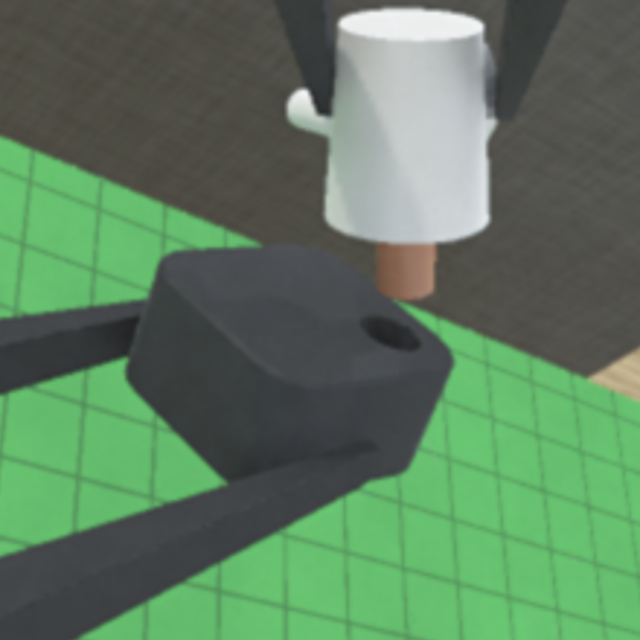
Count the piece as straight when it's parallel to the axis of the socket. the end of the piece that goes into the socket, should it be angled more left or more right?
left
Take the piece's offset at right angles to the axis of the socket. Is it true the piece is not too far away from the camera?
No
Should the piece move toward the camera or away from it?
toward
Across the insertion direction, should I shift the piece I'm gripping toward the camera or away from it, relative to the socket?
I should shift it toward the camera.
